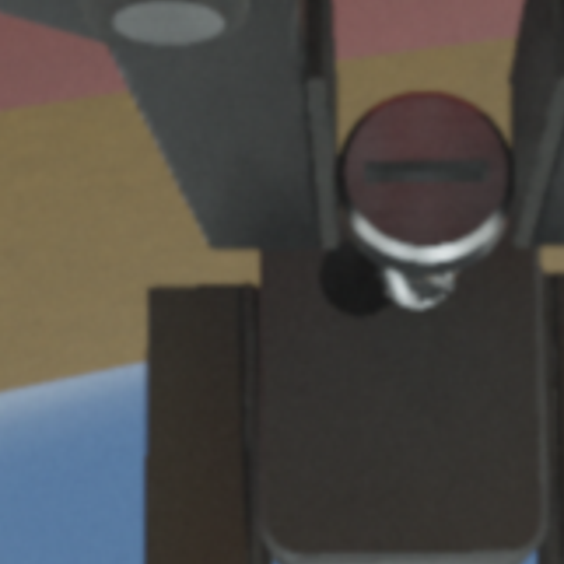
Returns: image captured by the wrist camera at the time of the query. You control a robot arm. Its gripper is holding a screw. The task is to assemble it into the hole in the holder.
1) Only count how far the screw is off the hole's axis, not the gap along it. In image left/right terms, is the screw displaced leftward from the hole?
No
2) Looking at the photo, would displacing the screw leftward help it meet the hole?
Yes
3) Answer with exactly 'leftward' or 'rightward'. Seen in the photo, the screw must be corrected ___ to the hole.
leftward
